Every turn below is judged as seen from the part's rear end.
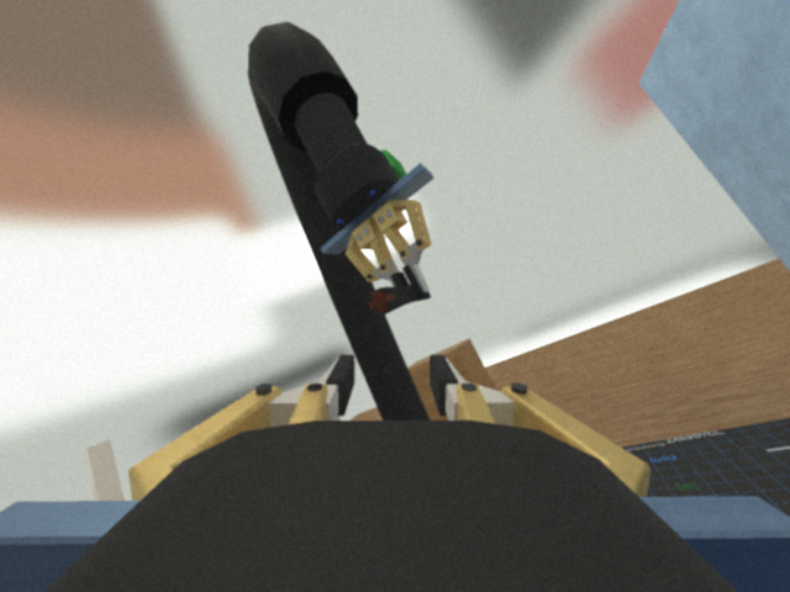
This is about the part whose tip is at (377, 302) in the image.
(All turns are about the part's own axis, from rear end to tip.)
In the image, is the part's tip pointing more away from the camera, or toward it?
Toward
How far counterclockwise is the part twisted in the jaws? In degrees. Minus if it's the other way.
7
